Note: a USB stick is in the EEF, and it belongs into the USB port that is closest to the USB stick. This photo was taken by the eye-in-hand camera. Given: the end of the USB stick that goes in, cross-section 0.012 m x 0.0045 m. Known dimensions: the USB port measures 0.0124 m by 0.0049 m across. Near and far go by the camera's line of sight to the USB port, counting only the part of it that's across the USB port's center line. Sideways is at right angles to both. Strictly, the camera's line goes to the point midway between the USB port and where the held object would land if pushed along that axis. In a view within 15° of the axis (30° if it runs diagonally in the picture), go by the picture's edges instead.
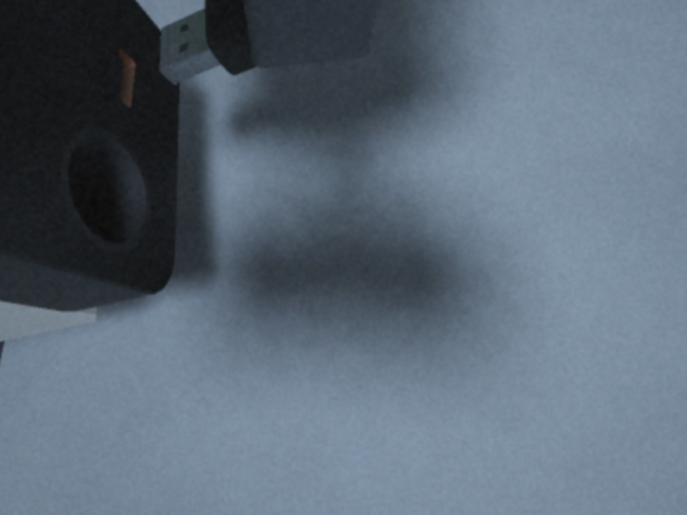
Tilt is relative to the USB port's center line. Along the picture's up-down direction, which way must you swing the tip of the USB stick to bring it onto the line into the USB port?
Upward
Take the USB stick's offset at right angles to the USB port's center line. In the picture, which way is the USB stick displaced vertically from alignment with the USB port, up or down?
Up
